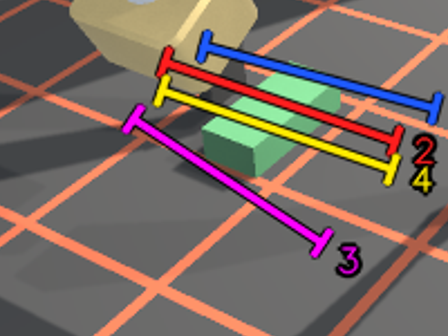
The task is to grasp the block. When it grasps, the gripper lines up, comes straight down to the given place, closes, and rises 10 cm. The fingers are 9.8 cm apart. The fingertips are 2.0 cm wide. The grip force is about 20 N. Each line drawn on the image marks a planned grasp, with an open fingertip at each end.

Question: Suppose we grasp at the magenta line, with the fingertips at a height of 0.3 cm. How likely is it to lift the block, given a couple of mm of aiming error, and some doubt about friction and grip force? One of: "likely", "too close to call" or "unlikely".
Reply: unlikely
